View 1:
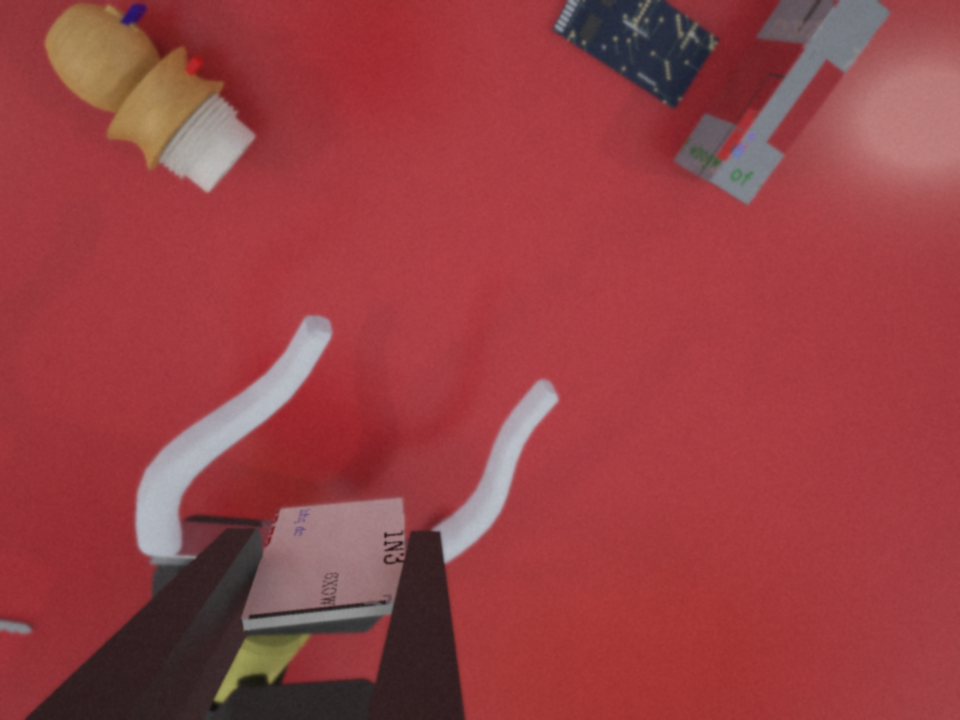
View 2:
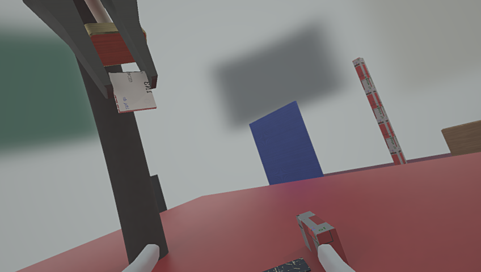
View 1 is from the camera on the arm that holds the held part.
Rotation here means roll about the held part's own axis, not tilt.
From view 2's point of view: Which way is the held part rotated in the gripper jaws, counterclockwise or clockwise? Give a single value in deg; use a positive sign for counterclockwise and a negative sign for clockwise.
-2
